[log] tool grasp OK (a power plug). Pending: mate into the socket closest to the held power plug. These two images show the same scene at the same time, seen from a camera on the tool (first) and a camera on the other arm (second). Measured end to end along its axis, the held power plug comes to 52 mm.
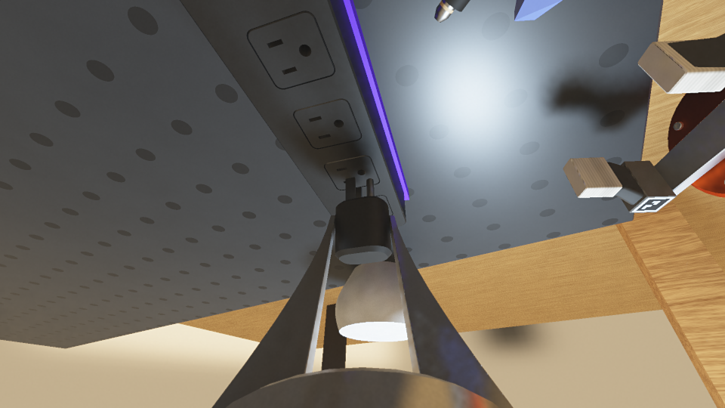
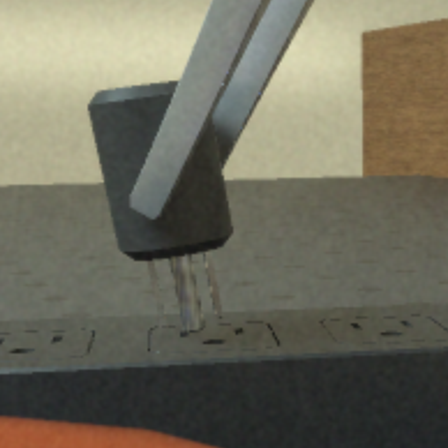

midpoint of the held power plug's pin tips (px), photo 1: [361, 181]
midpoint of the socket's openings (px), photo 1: [352, 174]
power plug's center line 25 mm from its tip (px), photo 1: [362, 216]
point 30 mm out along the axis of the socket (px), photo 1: [350, 212]
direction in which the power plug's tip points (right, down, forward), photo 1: [-0.03, -0.88, 0.47]
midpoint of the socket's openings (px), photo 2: [212, 336]
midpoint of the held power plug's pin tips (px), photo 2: [193, 325]
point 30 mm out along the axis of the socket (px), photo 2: [205, 205]
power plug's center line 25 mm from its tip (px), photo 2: [170, 214]
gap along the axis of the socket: 0.004 m
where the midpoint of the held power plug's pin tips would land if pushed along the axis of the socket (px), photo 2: [194, 341]
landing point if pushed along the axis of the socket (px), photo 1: [361, 177]
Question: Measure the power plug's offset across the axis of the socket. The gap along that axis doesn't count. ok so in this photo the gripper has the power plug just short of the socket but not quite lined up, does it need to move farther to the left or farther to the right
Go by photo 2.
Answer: farther to the right
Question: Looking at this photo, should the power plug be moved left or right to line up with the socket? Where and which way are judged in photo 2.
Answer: It should be moved right.
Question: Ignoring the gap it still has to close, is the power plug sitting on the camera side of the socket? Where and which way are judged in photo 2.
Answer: Yes
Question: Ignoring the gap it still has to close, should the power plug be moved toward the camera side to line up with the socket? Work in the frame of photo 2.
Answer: No
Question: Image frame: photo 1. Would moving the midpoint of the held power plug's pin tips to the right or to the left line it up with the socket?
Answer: left
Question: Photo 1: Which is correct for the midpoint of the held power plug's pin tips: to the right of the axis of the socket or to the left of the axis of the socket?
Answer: right
